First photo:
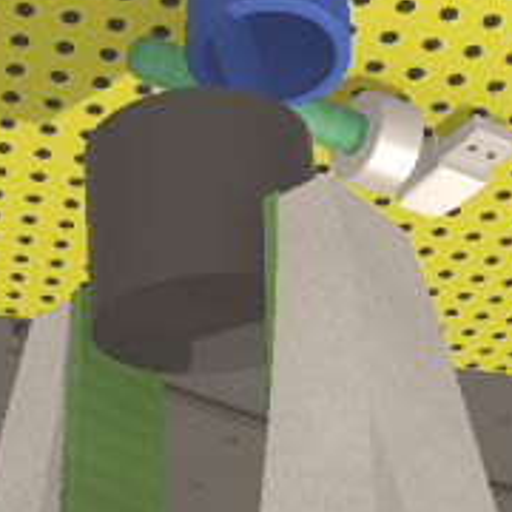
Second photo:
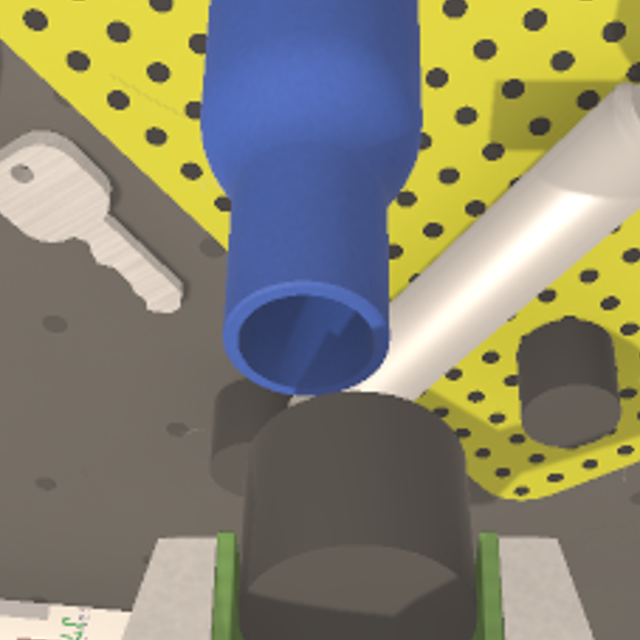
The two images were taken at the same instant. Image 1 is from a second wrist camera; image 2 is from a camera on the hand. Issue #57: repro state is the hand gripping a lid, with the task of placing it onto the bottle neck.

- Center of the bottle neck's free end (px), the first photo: (268, 58)
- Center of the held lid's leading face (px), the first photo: (197, 150)
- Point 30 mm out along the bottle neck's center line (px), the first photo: (275, 340)
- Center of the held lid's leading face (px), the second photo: (356, 470)
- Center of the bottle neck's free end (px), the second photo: (306, 344)
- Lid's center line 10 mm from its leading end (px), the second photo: (357, 554)
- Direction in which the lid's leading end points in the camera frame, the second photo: [-0.01, -0.82, 0.57]
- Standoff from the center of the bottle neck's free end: 0.0109 m
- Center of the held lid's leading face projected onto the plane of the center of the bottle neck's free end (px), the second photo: (356, 377)
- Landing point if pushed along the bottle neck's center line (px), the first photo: (198, 55)
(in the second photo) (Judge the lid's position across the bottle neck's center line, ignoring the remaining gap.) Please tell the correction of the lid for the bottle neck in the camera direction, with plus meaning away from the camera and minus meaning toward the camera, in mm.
-4.5 mm
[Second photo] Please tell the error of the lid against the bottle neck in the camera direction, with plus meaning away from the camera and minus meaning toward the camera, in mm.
+4.5 mm
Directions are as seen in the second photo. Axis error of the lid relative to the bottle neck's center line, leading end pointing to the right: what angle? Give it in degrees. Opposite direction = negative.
0
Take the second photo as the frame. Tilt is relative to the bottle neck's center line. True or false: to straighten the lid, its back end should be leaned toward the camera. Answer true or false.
false
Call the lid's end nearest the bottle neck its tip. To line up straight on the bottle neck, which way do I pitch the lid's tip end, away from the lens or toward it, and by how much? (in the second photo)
Toward the lens, 7°
